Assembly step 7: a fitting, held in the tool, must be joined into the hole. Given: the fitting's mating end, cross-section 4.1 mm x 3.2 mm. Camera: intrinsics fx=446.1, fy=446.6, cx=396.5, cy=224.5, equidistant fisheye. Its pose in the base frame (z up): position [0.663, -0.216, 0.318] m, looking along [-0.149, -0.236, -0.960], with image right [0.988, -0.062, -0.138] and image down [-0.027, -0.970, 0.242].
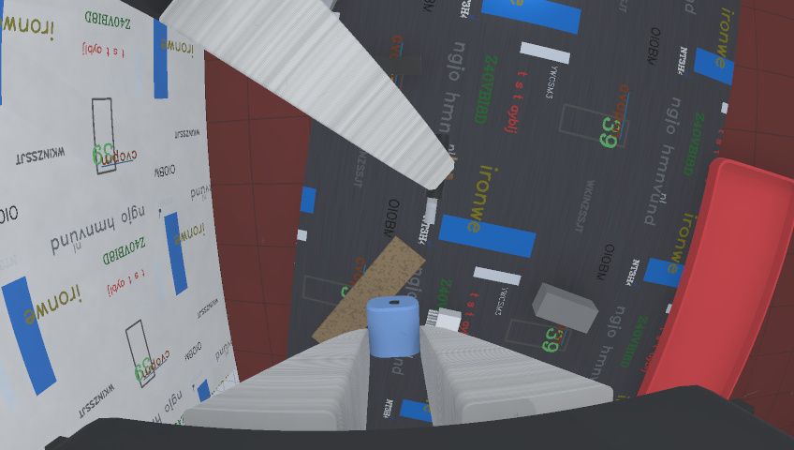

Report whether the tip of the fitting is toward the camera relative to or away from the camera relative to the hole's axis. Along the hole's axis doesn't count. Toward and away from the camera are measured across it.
toward
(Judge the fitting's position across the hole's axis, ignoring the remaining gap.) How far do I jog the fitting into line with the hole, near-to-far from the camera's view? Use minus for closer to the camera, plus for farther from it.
+3.8 mm
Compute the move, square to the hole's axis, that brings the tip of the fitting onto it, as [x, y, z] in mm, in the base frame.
[-13.7, -0.2, -2.2]
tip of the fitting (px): (430, 223)
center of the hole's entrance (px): (395, 302)
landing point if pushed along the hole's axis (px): (432, 304)
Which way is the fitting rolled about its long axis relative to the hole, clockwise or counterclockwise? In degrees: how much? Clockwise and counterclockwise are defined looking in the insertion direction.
Unclear from this view: somewhere between 29° clockwise and 10° counterclockwise. A closer look or another angle would help.
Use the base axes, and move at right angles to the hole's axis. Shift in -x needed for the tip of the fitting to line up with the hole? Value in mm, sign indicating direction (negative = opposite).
13.7
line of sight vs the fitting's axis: 86°
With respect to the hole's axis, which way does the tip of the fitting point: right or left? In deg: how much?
left, 10°
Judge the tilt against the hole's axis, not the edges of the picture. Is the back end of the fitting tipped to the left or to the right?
right
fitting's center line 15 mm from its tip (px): (436, 179)
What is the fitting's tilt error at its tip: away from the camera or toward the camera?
The tip is off by 4° toward the camera.
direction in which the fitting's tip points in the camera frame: [-0.13, 0.99, 0.09]
